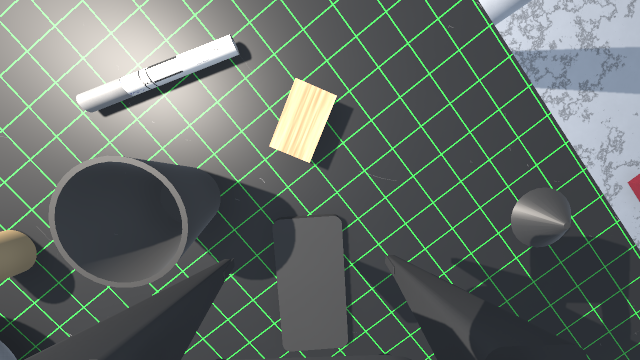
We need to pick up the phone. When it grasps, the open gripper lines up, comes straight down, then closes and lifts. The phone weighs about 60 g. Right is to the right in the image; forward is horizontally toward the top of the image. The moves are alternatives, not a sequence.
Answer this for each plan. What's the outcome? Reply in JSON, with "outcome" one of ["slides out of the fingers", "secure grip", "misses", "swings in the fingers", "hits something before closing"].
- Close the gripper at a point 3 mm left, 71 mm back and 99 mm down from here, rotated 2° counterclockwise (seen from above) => {"outcome": "secure grip"}
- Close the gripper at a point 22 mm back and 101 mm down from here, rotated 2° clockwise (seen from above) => {"outcome": "secure grip"}
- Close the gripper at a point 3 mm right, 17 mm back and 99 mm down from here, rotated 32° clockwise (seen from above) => {"outcome": "slides out of the fingers"}
